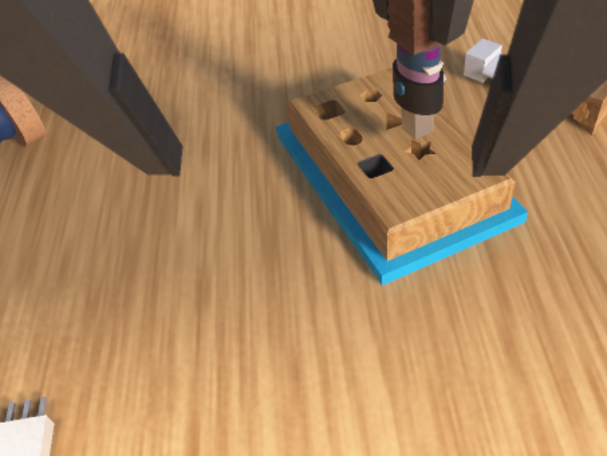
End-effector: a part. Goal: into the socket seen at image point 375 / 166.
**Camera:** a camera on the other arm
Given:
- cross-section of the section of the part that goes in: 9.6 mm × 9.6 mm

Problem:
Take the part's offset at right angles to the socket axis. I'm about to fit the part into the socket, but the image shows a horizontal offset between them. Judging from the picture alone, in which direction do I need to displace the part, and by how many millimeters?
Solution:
Left, 16.8 mm.

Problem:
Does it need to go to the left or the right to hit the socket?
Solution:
left

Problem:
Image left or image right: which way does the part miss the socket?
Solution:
Image right

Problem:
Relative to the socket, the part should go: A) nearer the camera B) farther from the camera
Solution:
A

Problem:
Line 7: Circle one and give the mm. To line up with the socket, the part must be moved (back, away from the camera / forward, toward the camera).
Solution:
Forward, toward the camera, 8.1 mm

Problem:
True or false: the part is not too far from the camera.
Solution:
False

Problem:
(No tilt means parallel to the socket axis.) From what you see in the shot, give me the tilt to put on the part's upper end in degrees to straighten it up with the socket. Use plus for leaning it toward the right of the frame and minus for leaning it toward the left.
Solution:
2°

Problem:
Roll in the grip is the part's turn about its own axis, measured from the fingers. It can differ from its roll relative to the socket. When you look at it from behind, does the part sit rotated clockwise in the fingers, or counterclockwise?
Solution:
clockwise
